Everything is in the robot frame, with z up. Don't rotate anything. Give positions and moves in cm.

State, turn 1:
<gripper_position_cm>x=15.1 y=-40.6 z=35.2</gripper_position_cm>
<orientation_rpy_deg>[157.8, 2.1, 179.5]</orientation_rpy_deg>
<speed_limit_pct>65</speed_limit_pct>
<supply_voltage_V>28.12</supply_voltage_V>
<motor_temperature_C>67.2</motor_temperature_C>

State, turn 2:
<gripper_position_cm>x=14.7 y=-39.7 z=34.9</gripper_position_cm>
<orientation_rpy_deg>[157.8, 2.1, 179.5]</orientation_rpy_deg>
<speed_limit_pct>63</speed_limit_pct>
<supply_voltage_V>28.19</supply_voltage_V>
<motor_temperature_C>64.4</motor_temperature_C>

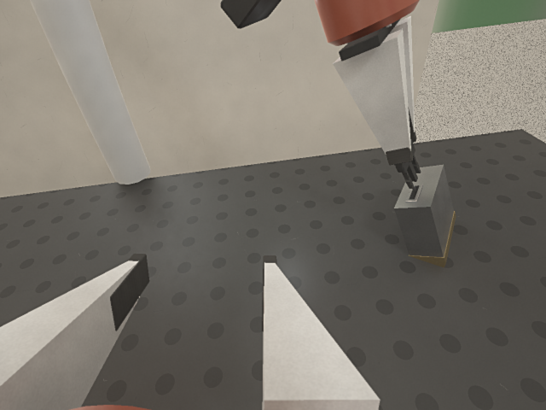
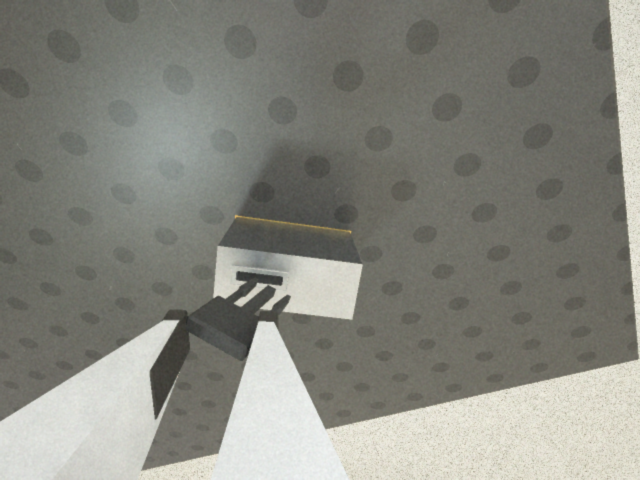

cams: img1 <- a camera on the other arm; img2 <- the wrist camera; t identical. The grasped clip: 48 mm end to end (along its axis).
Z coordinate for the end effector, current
34.9
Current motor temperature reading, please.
64.4 C
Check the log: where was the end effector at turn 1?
x=15.1 y=-40.6 z=35.2
